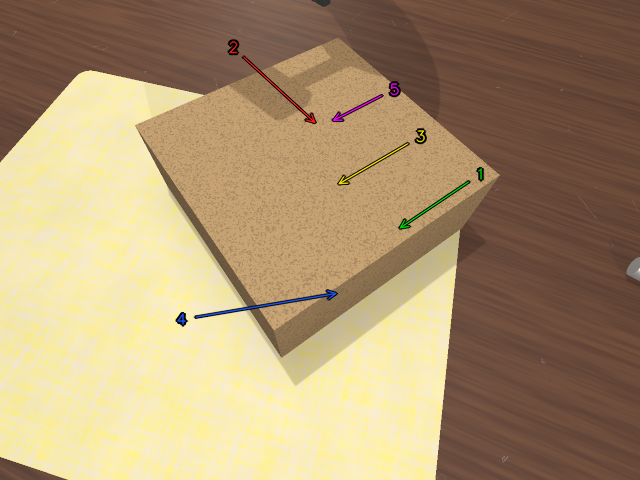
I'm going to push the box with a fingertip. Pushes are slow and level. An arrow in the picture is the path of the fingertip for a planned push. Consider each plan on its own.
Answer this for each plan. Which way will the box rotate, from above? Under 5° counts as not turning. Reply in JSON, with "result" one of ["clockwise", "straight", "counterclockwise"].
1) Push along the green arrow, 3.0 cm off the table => {"result": "clockwise"}
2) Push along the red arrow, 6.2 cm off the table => {"result": "clockwise"}
